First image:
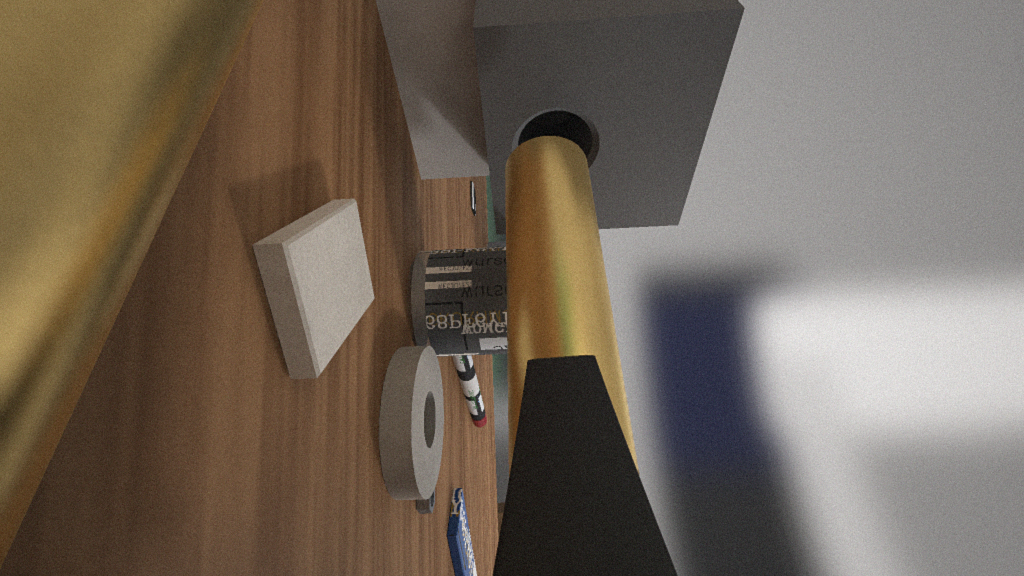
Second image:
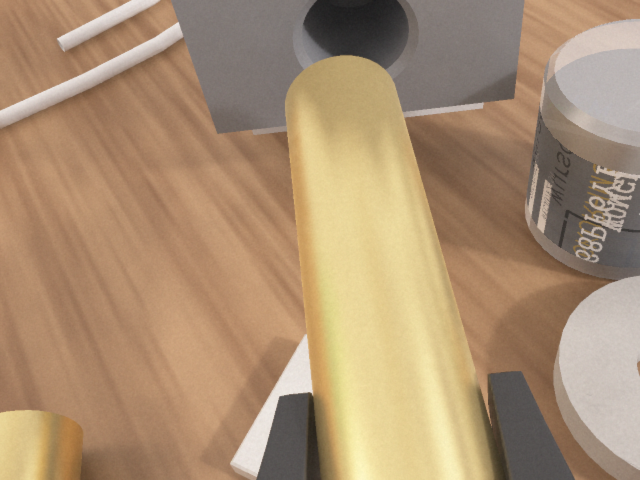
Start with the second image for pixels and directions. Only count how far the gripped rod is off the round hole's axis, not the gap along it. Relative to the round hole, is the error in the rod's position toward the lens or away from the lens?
Away from the lens

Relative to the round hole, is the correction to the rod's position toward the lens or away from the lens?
Toward the lens

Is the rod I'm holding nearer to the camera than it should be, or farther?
It's farther than it should be.

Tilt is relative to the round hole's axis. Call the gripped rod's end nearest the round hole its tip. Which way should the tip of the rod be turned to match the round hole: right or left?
Right

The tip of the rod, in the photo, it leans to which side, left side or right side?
left

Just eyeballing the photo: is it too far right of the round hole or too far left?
It's too far left.
